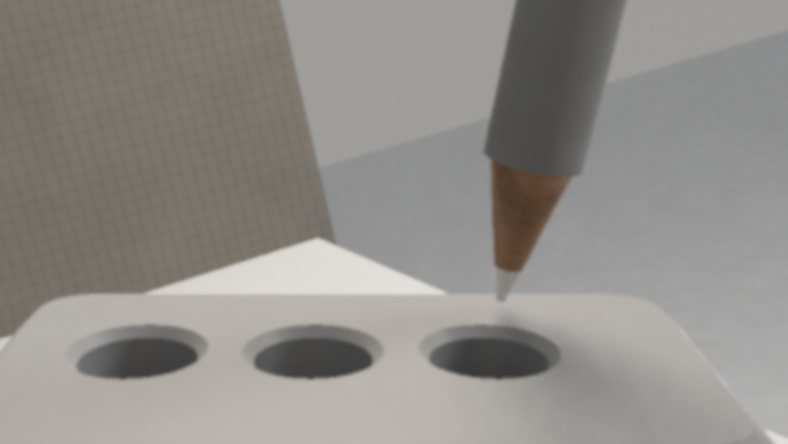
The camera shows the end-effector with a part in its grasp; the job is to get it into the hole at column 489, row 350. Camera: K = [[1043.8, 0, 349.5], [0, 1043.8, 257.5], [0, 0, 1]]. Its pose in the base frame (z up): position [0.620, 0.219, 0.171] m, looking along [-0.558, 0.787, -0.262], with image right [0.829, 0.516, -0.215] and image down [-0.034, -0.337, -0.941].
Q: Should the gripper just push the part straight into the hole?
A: No. Swing the part's back end 10° left, pivoting on its leading end. Move the part 0.7 mm left and 8.9 mm towards the camera. Then guide it straight in.
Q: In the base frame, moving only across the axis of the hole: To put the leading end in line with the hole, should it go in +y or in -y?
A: -y
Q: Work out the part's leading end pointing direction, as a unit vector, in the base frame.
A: [-0.36, -0.11, -0.92]
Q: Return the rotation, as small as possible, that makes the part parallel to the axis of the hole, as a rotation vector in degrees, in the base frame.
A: [2, -10, 0]
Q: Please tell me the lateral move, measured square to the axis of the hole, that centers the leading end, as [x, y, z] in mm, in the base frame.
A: [2.9, -8.5, 0.1]
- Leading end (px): (500, 300)
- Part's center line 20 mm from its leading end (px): (553, 72)
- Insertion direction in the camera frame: [0.00, 0.95, 0.30]
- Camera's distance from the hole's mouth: 8.3 cm
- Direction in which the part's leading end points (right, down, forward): [-0.16, 0.92, 0.35]
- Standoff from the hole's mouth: 1.0 mm
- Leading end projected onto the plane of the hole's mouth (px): (499, 311)
